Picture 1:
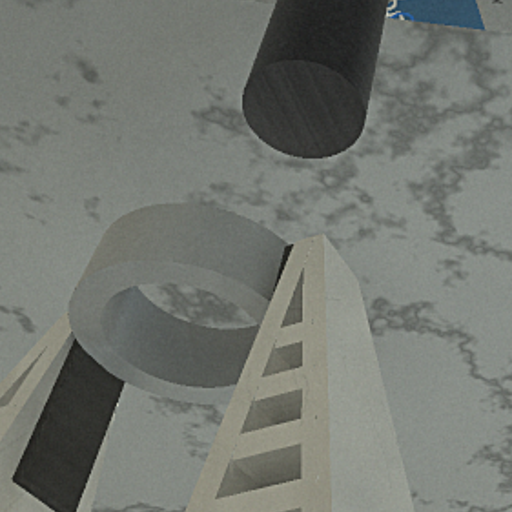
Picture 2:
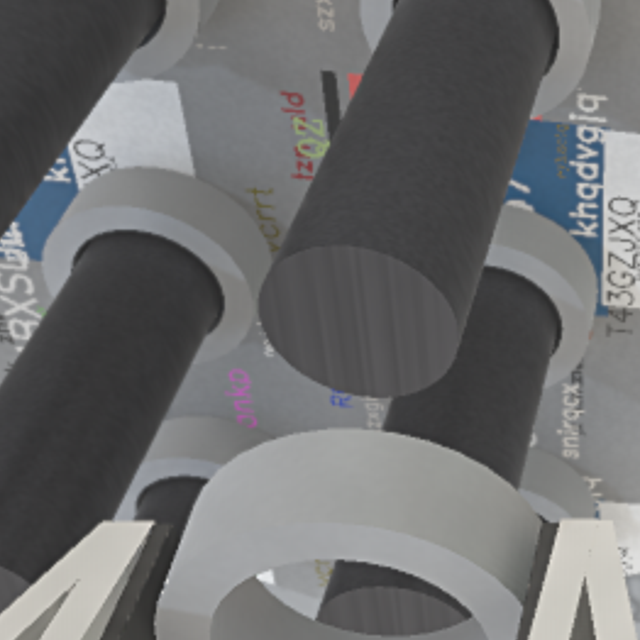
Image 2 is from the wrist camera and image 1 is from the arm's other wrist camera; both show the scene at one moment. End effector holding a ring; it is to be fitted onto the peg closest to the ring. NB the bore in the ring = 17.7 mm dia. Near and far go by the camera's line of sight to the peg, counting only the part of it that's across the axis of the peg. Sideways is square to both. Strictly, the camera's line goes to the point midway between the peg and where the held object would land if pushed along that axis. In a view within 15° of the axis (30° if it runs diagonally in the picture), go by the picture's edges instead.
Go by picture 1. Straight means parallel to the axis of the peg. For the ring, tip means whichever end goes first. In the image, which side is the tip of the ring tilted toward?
Right
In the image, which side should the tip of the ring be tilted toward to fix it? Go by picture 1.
Left
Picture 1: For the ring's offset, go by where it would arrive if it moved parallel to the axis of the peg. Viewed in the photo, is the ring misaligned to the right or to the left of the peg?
Left
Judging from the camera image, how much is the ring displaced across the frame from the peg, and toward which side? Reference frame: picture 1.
5.0 mm toward the left
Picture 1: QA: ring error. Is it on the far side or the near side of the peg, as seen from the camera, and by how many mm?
Far side, 6.4 mm
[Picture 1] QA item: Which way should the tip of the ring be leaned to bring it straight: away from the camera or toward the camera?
The tip should be leaned 2° away from the camera.
